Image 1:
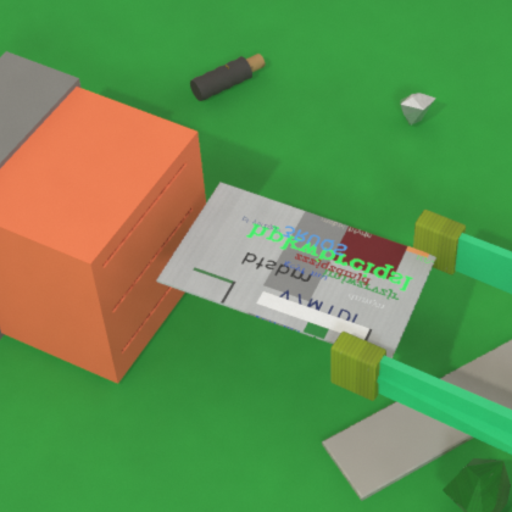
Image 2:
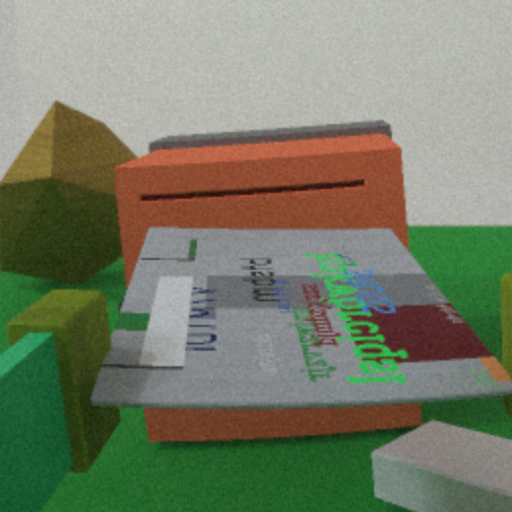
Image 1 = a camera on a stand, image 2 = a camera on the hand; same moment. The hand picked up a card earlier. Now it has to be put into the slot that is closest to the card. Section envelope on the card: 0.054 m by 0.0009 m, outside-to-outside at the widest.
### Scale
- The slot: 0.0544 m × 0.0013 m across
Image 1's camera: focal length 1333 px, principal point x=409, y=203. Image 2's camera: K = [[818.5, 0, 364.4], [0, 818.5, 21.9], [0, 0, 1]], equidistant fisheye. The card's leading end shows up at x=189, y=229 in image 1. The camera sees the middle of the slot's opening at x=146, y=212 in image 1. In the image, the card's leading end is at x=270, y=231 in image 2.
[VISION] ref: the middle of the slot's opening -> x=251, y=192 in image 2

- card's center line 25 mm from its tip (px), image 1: x=253, y=252
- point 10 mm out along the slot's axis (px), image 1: x=170, y=222
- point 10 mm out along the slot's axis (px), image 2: x=247, y=198
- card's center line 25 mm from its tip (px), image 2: x=277, y=263
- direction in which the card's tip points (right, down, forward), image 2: [-0.17, -0.01, 0.99]
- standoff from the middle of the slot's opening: 14.0 mm
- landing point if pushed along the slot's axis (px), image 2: x=274, y=220
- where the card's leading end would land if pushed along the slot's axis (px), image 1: x=155, y=216
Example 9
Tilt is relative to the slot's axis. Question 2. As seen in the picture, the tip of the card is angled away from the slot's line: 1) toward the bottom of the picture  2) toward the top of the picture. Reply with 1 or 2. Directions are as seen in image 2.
2
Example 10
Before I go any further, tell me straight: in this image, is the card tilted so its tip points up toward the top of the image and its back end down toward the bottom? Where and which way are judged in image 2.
Yes
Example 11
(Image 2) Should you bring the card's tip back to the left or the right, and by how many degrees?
The right, 6.5°
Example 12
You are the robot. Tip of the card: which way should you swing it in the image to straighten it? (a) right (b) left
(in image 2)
a
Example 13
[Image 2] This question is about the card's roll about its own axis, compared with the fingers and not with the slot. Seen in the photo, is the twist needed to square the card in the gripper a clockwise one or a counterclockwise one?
It's a counterclockwise twist.
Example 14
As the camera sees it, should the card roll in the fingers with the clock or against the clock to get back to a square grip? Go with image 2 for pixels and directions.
against the clock
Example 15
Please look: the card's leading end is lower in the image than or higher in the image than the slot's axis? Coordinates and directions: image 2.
lower
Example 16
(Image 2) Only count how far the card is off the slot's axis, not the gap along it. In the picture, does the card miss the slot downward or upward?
It misses downward in the picture.
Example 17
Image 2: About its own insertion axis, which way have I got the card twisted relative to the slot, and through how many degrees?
Clockwise, through 5.9 degrees.
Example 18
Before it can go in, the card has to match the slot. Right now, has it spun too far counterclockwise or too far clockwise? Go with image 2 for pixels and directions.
clockwise
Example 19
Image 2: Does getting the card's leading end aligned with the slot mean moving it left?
yes
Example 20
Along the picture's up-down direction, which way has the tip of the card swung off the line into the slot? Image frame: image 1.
Downward
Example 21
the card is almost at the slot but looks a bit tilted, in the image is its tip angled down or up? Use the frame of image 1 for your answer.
its tip is angled down.
